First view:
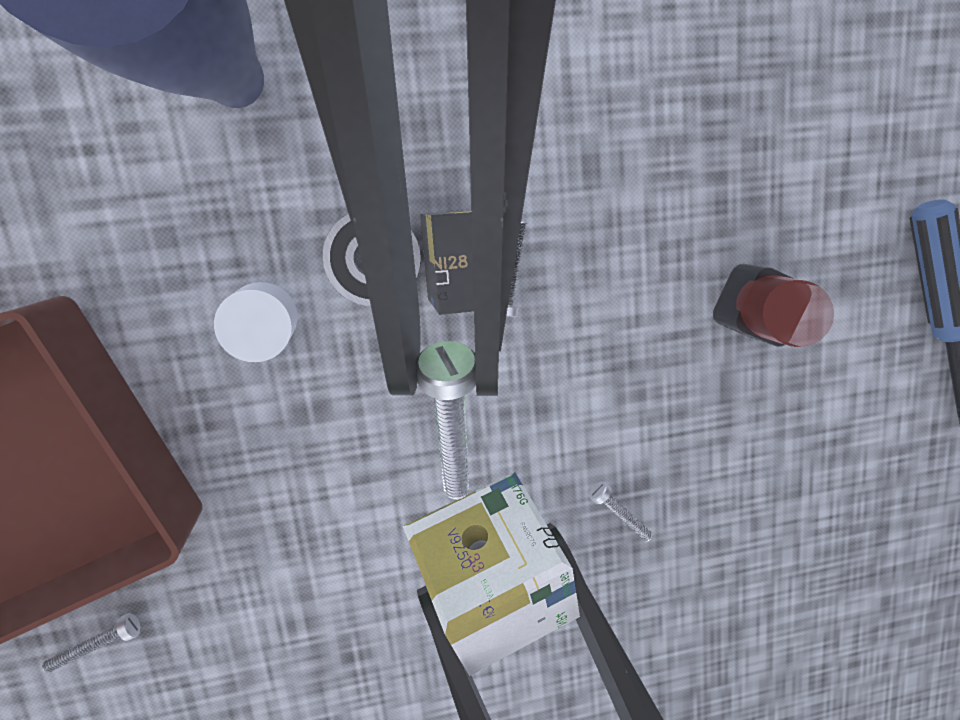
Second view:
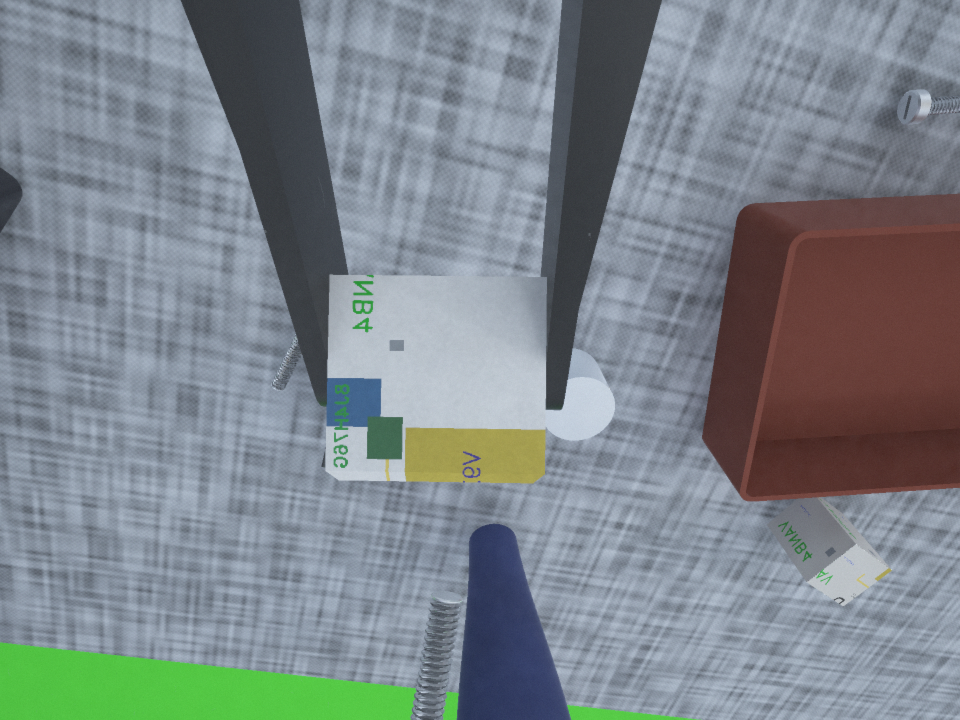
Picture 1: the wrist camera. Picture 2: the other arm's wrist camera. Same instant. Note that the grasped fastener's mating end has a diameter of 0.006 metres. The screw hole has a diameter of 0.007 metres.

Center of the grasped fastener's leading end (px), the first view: (456, 489)
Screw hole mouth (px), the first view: (474, 537)
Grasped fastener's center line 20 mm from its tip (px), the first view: (452, 436)
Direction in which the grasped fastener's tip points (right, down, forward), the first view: [0.02, 0.70, 0.72]
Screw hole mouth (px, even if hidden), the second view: (449, 467)
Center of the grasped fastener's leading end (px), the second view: (447, 595)
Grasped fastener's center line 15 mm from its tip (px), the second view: (433, 679)
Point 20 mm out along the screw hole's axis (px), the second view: (447, 577)
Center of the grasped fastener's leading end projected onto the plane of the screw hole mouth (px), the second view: (449, 467)
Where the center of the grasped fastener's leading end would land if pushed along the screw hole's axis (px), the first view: (474, 537)

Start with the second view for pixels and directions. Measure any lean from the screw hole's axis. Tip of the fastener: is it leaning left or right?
Right.

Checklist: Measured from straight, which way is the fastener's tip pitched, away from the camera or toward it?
The tip is pitched 2.8° away from the camera.

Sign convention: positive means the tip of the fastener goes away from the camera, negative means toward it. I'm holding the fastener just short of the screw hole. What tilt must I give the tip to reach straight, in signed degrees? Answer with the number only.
-2.8
